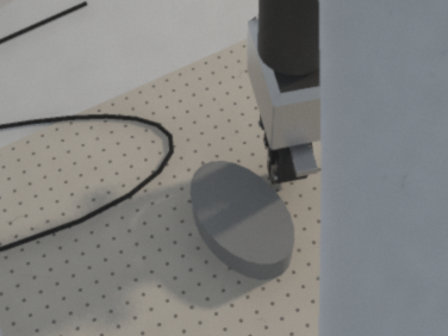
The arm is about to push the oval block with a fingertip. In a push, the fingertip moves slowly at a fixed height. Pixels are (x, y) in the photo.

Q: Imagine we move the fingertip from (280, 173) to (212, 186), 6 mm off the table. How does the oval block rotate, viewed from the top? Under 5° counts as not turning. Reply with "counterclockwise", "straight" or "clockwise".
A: counterclockwise
